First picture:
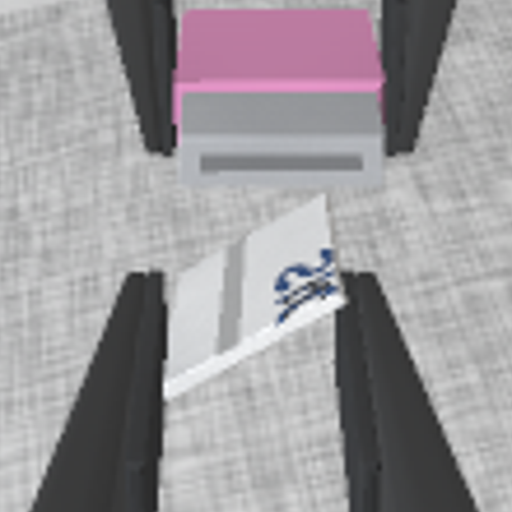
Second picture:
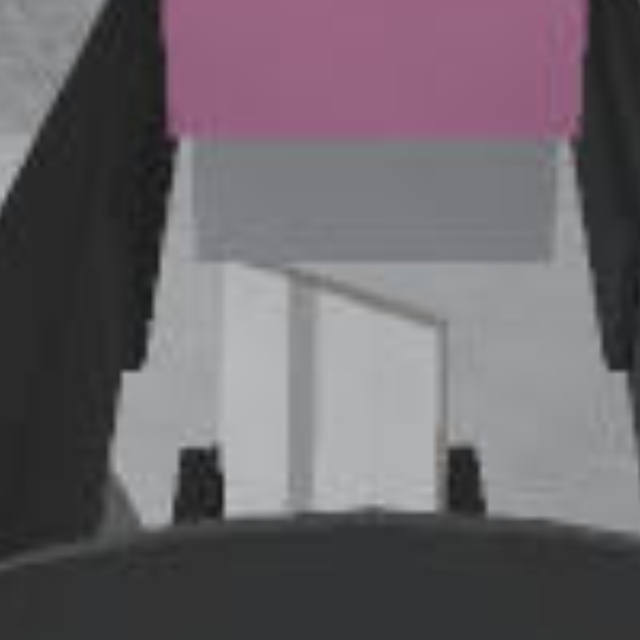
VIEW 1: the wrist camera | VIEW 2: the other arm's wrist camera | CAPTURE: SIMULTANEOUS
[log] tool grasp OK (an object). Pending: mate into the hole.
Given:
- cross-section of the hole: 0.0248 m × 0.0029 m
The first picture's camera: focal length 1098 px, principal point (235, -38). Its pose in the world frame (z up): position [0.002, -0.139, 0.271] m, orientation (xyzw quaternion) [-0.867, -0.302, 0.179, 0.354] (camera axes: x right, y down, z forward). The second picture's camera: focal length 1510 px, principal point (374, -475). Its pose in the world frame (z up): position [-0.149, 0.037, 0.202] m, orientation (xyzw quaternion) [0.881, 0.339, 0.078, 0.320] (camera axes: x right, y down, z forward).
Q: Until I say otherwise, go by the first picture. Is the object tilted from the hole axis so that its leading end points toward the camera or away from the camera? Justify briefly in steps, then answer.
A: If it were straight, the object would be seen about 37° from end-on
It's seen about 22° from end-on
Its back end leans 37 - 22 = 15° toward the camera, so its leading end points away from the camera
=> away
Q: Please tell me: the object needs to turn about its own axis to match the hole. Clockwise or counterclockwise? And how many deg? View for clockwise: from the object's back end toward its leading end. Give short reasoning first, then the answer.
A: Across its leading end, its midline runs from (184, 278) to (328, 198)
Matched to the hole, that would run from (171, 238) to (339, 239)
So it's rolled about 31° counterclockwise
=> 31° clockwise
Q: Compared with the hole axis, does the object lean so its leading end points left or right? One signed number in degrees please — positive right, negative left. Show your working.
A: Leading end at (255, 238)
30 mm back along its center line: (251, 338)
If it were straight, that would be at (256, 396)
The difference has a component of 3.0 px left
At about 8.54 px/mm, that's 3.0 / 8.54 = 0.4 mm
Its back end leans asin(0.4 / 30) = 1° that way, so its leading end points right
=> 1
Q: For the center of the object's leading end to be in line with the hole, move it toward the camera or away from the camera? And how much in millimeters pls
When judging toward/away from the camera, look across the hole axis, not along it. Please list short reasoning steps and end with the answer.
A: The first picture: leading end at (255, 238), hole at (281, 163)
The second picture: leading end at (332, 285), hole at (374, 225)
Let g be the gap along the axis, d the offset away from the first picture's camera, and s the offset to the right in the first picture
s ≈ -4.1 mm
In the first picture it looks 10.6 mm out along the axis: 0.55 g + 0.83 d + 0.02 s = 10.6
In the second picture it looks 5.2 mm out along the axis: 0.74 g - 0.68 d + 0.01 s = 5.2
Solving: g = 11.8 mm, d = 5.1 mm
=> 5.1 mm toward
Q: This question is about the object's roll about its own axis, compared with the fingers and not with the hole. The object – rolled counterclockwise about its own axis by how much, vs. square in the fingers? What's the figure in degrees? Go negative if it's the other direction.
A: 30
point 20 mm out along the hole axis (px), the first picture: (285, 246)
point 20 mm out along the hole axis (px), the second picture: (374, 398)
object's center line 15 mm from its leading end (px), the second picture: (330, 438)
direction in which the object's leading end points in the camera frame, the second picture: [0.02, -1.00, -0.05]
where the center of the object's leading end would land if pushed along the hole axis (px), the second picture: (331, 185)
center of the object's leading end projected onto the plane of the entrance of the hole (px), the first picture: (255, 191)
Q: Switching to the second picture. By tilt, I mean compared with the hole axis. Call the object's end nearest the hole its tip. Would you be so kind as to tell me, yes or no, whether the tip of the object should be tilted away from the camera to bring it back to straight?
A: No
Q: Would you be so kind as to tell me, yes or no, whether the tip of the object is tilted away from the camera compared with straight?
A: Yes
